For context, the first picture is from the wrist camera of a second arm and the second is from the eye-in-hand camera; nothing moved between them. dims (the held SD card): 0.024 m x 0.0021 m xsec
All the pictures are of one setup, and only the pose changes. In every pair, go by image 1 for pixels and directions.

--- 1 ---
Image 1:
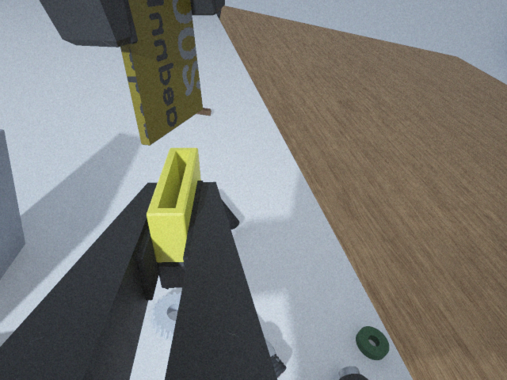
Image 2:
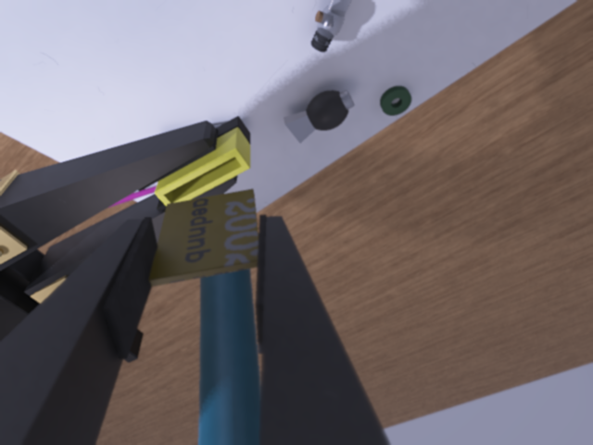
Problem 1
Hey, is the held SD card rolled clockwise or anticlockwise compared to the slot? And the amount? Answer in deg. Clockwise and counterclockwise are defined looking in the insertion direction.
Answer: 21.1° clockwise
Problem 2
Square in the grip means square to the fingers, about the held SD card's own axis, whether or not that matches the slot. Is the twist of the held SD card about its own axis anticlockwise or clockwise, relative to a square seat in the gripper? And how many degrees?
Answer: 7.6° anticlockwise
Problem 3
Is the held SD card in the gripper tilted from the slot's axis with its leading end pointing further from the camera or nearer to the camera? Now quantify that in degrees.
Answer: 4.7° nearer
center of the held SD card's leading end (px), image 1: x=175, y=125

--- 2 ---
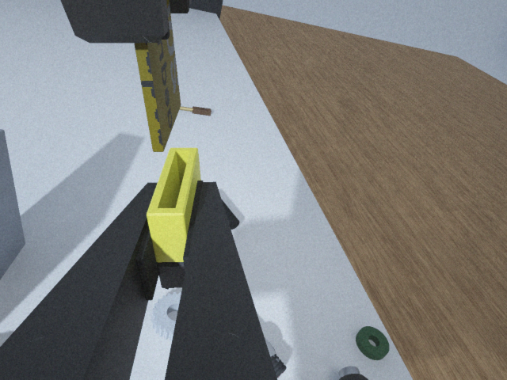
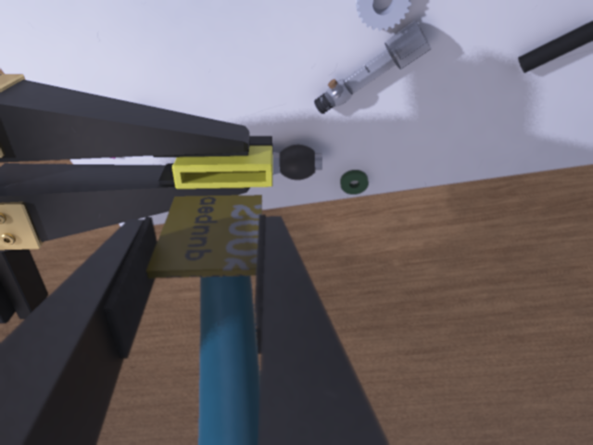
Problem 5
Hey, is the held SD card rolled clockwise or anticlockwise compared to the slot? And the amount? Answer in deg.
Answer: 0.0°
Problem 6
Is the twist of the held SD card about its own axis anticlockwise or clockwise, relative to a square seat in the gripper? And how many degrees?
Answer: 0.0°
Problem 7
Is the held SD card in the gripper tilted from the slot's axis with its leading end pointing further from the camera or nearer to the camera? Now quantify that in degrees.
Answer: 0.0°
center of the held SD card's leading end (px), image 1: x=168, y=126

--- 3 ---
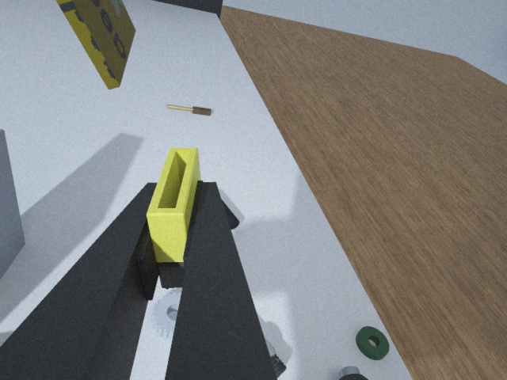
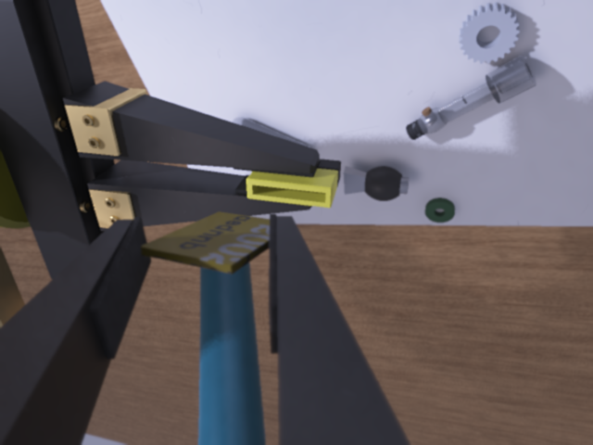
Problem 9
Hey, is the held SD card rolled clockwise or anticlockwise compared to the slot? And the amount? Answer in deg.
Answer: 4.1° anticlockwise
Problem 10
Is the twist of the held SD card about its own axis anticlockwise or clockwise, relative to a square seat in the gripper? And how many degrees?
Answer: 1.6° clockwise
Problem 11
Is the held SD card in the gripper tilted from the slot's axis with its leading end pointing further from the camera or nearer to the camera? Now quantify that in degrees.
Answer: 7.5° further
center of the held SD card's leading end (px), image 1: x=124, y=57

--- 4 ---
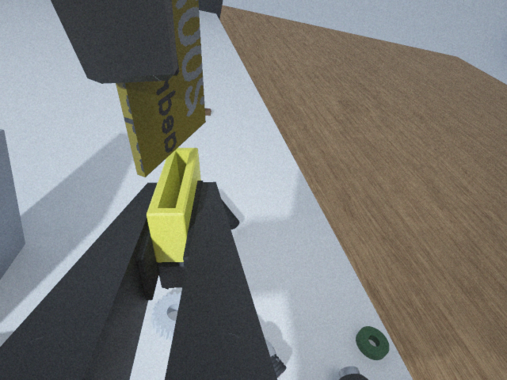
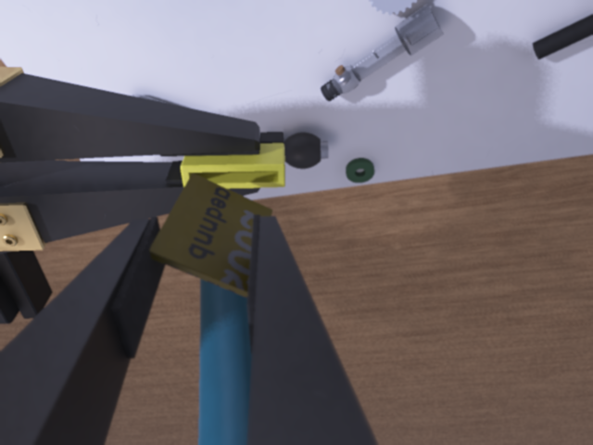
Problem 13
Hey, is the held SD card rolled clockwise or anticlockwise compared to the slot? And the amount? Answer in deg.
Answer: 26.5° clockwise
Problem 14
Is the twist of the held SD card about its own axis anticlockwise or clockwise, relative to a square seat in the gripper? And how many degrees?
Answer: 26.4° clockwise
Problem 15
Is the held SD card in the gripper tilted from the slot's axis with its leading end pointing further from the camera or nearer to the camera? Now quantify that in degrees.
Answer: 8.3° further
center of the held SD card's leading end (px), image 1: x=174, y=146

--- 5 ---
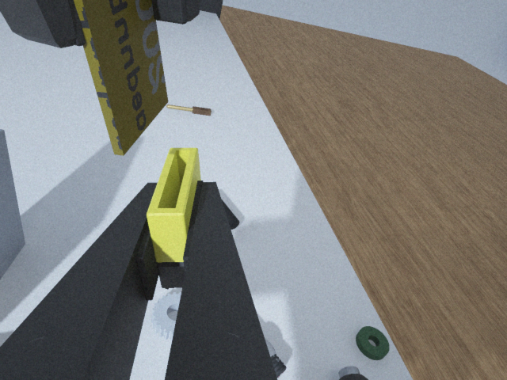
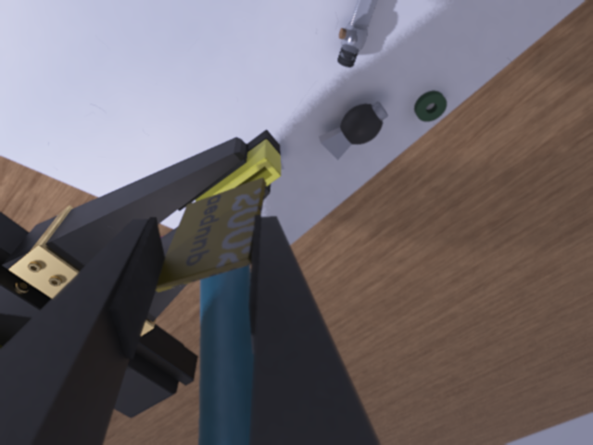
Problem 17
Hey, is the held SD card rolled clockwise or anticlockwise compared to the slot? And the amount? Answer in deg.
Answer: 13.1° clockwise
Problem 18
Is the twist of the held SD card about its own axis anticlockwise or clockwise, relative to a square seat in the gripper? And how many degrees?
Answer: 23.8° anticlockwise
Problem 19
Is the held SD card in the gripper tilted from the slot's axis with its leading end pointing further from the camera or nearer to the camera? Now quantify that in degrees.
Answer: 6.1° further
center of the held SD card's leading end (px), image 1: x=144, y=126
